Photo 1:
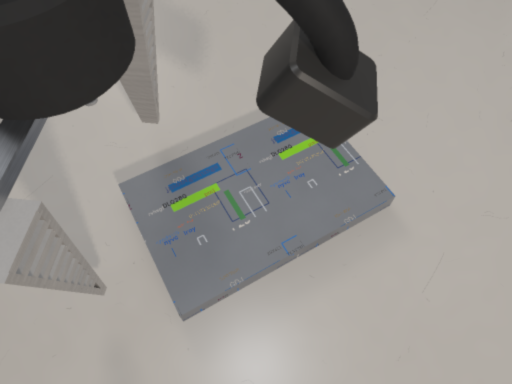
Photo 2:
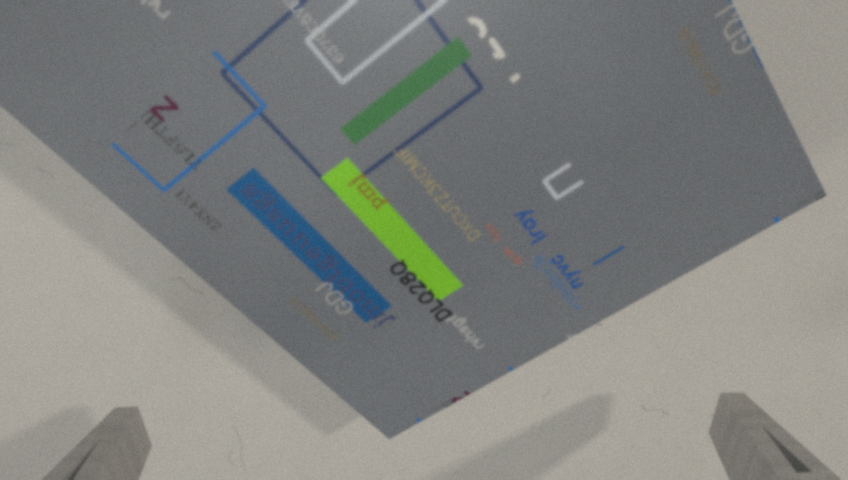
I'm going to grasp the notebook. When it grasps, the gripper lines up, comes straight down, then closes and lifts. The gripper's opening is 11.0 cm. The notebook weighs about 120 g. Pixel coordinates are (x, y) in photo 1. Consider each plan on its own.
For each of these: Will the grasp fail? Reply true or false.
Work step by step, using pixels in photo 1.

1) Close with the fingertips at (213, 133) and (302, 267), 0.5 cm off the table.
Way in: clear.
The fingers overlap it by 0.7 cm from their tips.
Width at the pads: 9.0 cm
Once gripped, the pads press on it head-on.
Weight: about 120 g
Center of mass: (255, 195), 0.1 cm horizontally from the middle of where it's gripped
The pads can hold that.
Answer: false

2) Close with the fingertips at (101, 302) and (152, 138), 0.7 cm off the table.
Way in: clear.
The fingers overlap it by 0.5 cm from their tips.
They meet a corner or a slope.
That's too steep for friction to hold.
Answer: true

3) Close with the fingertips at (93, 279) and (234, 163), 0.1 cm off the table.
Way in: a finger hits the notebook at (244, 154).
Answer: true
